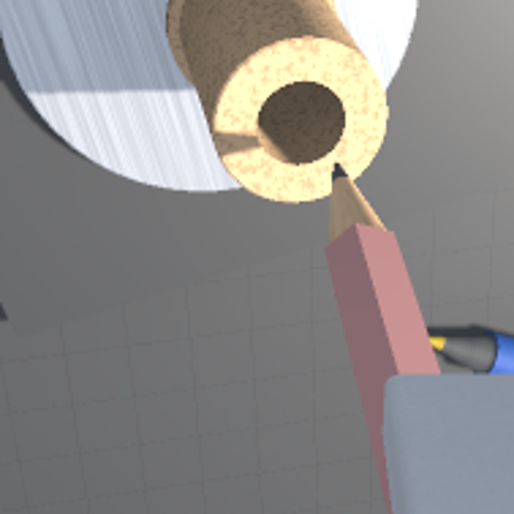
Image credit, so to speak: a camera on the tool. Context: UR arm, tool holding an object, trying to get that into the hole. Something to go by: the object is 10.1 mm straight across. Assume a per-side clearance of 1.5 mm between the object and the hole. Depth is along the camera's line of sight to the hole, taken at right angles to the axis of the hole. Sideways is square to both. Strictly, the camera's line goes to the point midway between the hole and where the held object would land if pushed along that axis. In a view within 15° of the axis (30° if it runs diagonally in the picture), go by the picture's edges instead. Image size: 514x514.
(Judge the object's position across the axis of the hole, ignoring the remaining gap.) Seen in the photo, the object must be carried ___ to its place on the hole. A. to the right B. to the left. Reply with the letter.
B
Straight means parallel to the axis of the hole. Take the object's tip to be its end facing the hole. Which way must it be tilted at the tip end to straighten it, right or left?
left
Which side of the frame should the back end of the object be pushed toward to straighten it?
Right
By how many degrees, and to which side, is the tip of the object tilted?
6° to the right
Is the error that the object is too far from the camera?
Yes
